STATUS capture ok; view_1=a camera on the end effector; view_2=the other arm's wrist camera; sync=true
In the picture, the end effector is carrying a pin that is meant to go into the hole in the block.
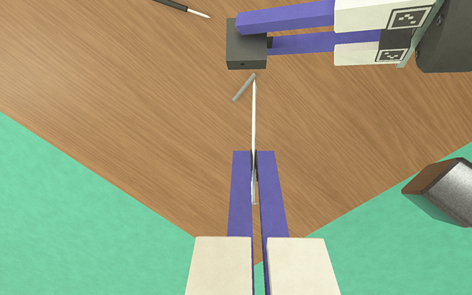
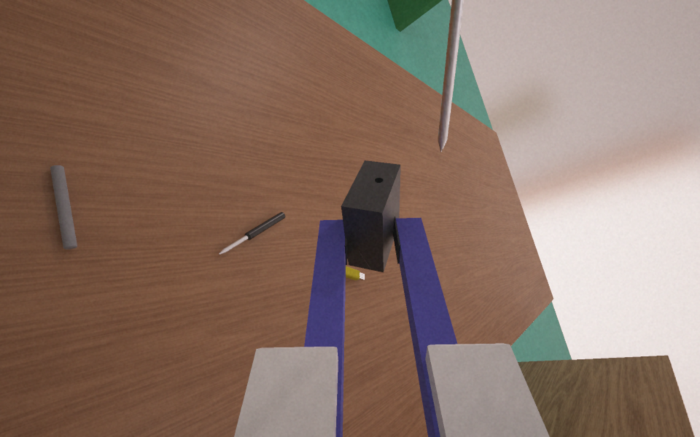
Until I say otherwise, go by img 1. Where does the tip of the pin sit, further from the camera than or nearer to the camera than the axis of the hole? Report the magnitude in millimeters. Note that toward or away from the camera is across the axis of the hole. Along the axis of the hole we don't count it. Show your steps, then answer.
Img 1: tip at [254, 79], hole at [242, 64]
Img 2: tip at [441, 151], hole at [378, 180]
Let g be the gap along the axis, d the offset away from img 1's camera, and s the offset to the right in img 1
s ≈ 8.1 mm
In img 1 it looks 9.1 mm out along the axis: 0.9 g + 0.43 d - 0.01 s = 9.1
In img 2 it looks 18.7 mm across the axis (right is positive): -0.96 d - 0.3 s = 18.7
Solving: g = 20.7 mm, d = -22.0 mm
=> 22.0 mm nearer
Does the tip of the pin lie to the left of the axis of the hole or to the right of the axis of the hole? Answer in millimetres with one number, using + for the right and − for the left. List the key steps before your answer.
Tip at [254, 79], hole at [242, 64]
Gap along the axis ≈ 20.6 mm
Pushed straight in, it lands at [254, 48]
Its miss has a component of 11.8 px to the right
Scale that way ≈ 1.46 px/mm
Offset = 11.8 / 1.46 = 8.1 mm
=> +8.1
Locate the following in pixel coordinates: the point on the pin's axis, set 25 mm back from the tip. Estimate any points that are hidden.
[254, 118]
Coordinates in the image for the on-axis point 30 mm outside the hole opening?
[242, 104]
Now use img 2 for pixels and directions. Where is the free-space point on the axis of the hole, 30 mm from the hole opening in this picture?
[377, 103]
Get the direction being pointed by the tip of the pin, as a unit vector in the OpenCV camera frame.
[0.08, 0.74, 0.67]
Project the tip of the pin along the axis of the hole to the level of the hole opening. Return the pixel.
[434, 203]
